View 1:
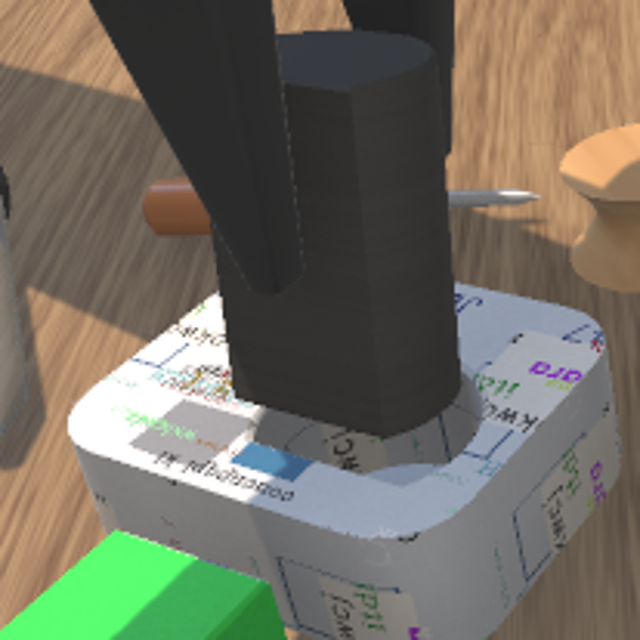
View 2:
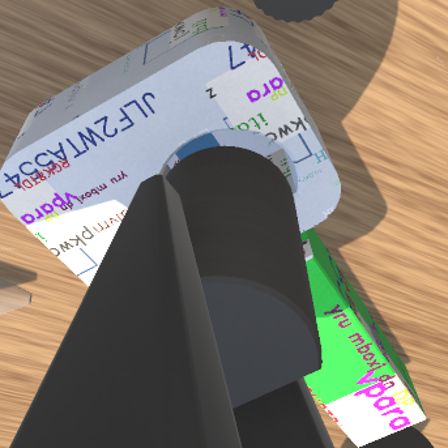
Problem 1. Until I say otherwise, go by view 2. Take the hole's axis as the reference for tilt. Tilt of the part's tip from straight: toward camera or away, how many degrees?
Away, 9°

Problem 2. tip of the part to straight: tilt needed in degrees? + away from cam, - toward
-9°

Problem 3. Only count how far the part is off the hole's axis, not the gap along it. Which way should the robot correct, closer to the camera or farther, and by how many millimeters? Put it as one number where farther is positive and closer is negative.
-1.2 mm

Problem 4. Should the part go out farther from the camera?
No

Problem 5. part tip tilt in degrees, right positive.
5

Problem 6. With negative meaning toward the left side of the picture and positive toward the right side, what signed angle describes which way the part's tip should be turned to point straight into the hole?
-5°

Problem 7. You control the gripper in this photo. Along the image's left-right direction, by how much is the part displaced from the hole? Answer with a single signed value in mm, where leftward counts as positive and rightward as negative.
+1.4 mm
